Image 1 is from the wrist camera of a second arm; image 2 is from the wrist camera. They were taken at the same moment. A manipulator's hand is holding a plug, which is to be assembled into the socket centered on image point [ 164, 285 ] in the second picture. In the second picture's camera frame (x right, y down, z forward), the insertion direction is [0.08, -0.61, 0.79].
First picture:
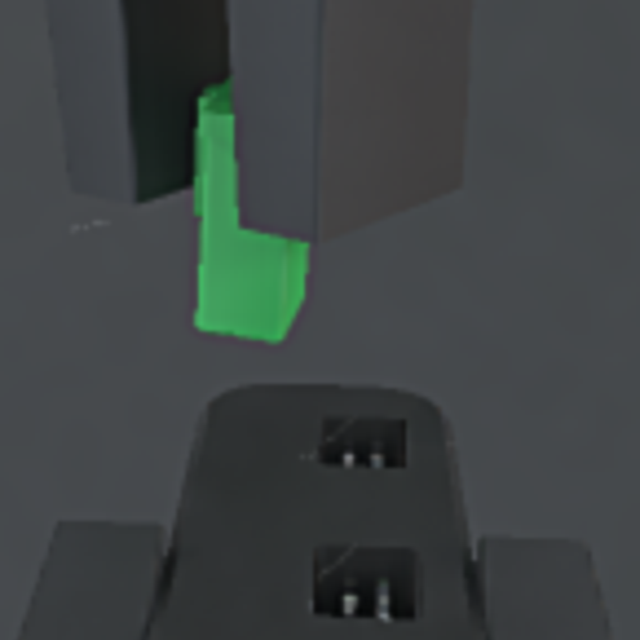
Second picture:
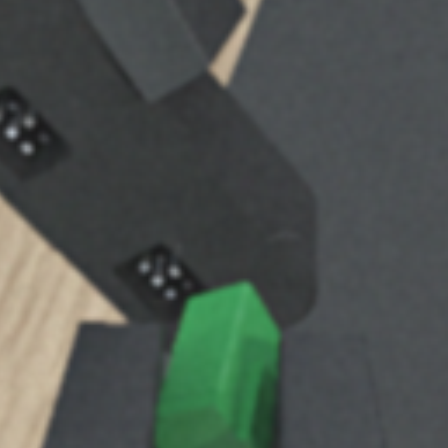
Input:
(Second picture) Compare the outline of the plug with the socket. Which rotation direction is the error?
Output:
Clockwise

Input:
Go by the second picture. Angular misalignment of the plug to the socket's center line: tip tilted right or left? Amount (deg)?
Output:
6 degrees right

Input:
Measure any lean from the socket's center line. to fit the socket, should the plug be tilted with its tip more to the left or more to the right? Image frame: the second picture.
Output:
left

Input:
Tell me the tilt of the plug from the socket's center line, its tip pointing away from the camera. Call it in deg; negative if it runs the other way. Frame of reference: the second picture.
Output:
3

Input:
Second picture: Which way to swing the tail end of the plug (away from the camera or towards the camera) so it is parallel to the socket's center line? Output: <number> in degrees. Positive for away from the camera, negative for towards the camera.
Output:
3

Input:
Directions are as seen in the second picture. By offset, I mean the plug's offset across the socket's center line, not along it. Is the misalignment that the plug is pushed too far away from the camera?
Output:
No

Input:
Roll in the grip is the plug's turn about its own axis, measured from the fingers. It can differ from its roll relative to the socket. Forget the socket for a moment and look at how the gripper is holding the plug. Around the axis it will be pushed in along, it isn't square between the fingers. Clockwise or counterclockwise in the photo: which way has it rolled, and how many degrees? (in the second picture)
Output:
counterclockwise, 29 degrees

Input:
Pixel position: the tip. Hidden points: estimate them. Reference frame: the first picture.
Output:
(251, 313)

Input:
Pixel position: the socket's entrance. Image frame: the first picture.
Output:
(364, 441)

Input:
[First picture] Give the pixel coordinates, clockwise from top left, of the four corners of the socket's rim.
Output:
(320, 415), (407, 418), (411, 468), (318, 464)

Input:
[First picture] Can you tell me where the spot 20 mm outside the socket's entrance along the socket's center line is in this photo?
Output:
(374, 221)

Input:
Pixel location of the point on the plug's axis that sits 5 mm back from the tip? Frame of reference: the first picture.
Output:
(254, 260)

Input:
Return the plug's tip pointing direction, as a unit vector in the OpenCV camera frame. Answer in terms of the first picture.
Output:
[-0.07, 0.90, 0.44]

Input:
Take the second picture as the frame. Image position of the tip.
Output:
(239, 325)

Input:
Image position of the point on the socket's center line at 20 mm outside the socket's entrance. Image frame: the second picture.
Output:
(144, 413)

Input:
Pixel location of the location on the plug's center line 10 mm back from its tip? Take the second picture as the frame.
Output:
(223, 389)

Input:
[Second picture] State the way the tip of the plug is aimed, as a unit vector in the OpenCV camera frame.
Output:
[0.18, -0.56, 0.81]

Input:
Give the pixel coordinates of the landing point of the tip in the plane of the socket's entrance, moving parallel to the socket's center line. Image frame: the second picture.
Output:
(245, 259)

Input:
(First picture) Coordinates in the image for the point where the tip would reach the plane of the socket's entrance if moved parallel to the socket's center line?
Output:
(249, 428)

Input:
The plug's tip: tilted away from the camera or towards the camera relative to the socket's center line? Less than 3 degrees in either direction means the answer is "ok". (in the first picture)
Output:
away

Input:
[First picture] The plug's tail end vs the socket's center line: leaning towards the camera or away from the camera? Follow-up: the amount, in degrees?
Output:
6 degrees towards

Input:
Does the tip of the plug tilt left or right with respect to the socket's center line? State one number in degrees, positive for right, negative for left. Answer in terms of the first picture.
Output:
-3
